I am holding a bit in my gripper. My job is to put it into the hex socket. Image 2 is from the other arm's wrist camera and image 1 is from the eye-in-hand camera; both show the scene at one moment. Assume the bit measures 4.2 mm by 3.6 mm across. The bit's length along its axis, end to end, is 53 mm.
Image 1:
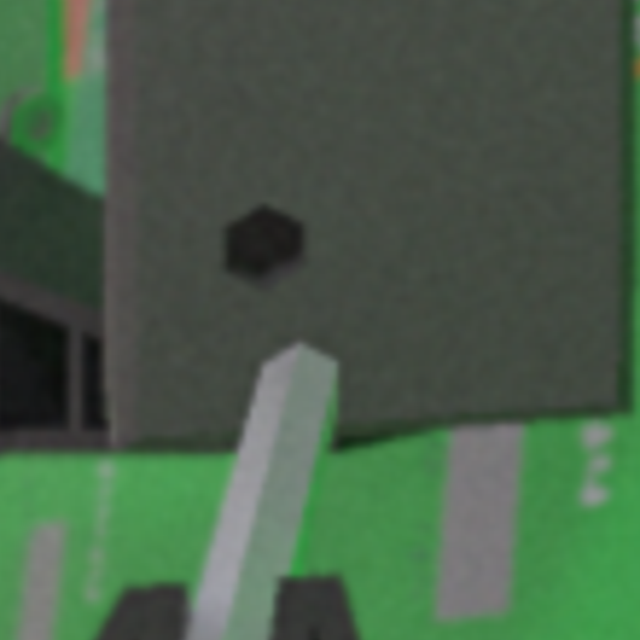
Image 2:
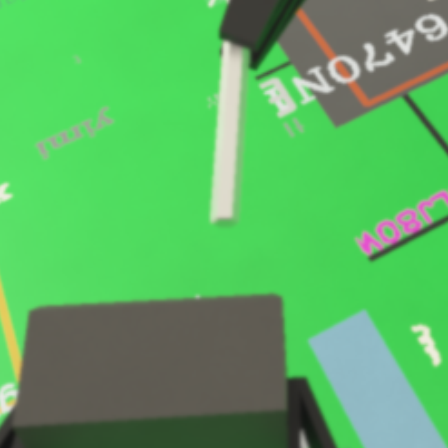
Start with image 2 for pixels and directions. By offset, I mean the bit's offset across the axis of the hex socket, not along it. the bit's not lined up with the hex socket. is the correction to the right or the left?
to the left
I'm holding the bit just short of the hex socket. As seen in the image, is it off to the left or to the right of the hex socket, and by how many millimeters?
To the right, 2.9 mm
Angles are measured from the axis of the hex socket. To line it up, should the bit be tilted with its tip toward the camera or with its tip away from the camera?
Tilt it 10° with its tip toward the camera.
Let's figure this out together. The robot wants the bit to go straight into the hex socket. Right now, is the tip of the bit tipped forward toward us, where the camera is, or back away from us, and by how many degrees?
Back away from us, 10 degrees.
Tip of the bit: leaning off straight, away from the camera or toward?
Away
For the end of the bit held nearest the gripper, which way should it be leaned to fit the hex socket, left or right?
left
